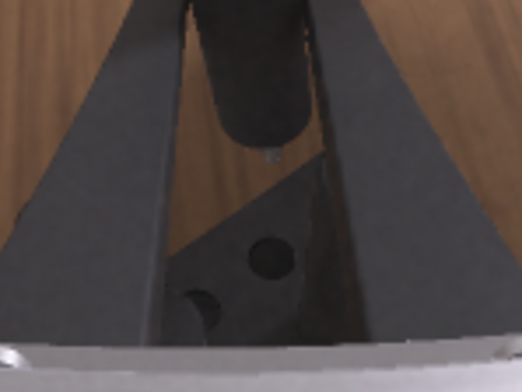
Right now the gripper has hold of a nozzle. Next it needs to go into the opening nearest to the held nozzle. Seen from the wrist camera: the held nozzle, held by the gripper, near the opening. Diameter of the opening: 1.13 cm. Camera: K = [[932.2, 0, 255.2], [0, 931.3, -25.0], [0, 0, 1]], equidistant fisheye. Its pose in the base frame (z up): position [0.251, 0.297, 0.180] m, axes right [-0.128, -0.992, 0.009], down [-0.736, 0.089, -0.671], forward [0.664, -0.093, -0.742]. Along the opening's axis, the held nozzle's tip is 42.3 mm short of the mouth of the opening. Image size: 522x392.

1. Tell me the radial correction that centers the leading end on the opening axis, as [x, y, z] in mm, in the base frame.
[-1.6, -0.4, 0.0]
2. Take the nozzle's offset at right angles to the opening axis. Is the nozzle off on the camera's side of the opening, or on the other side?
the other side
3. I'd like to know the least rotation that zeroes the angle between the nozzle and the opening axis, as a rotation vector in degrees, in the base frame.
[6, -1, 0]
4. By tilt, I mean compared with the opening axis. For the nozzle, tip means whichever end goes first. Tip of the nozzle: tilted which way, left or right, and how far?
6° to the right
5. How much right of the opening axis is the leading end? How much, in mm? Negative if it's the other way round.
-0.7
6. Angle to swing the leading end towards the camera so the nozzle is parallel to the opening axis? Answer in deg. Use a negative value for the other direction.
1
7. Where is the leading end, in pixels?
(273, 160)
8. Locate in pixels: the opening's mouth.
(271, 258)
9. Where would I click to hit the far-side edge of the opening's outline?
(272, 236)
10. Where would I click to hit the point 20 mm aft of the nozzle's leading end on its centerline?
(263, 103)
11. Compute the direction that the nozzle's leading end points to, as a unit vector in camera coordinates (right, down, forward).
[0.10, 0.66, 0.74]
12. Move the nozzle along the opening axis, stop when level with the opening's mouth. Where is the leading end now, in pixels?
(269, 252)
